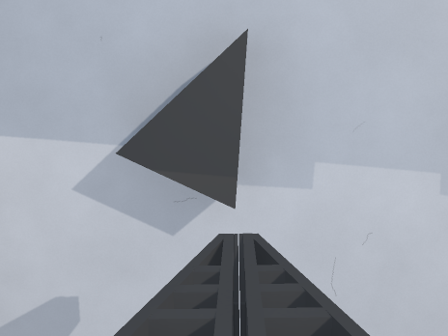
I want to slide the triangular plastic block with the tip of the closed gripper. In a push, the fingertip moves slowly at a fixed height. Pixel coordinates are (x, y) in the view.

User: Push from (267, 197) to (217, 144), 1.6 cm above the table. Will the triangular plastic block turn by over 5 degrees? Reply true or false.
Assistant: true
